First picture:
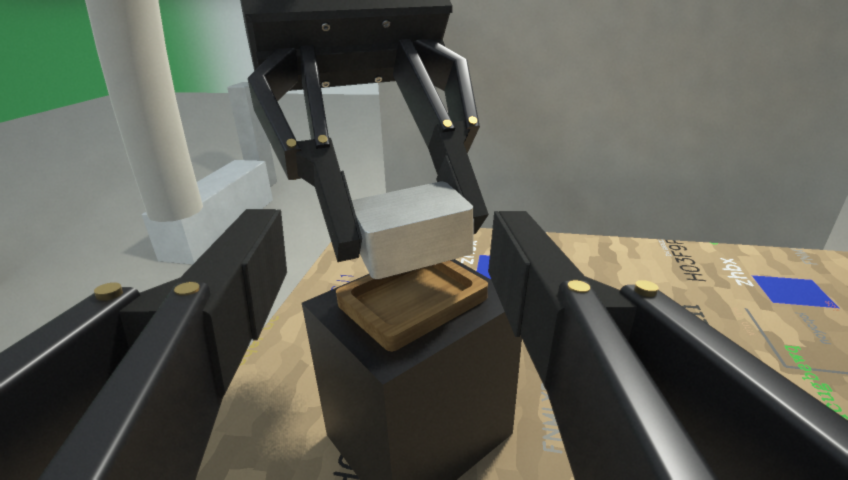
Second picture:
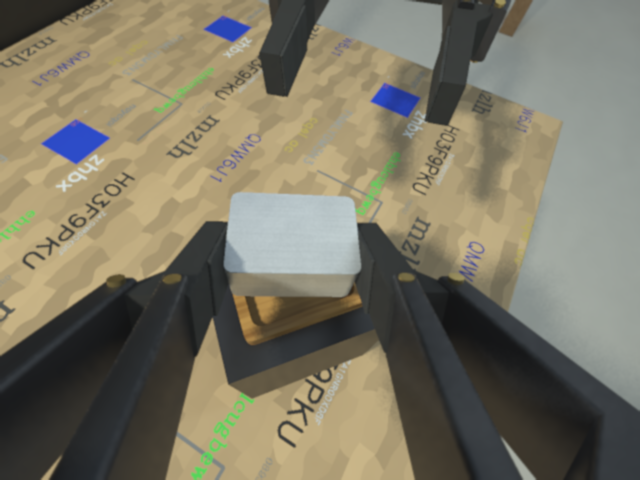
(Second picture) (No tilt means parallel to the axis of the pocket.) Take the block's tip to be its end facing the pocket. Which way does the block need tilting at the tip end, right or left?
Right
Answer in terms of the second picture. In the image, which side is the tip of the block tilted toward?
Left
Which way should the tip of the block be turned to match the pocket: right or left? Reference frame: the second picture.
Right
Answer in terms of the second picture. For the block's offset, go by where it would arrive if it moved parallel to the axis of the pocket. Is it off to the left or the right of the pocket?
left
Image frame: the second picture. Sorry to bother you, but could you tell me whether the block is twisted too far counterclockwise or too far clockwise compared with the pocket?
Clockwise
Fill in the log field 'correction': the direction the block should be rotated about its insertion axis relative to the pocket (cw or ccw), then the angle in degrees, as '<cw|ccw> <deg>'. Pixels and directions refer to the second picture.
ccw 19
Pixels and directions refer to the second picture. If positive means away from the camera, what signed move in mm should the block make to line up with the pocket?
+0.9 mm
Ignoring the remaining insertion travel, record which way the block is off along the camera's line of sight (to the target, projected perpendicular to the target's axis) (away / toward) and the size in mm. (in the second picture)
Toward, 0.9 mm
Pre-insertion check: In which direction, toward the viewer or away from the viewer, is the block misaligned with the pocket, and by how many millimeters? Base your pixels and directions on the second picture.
Toward the viewer, 0.9 mm
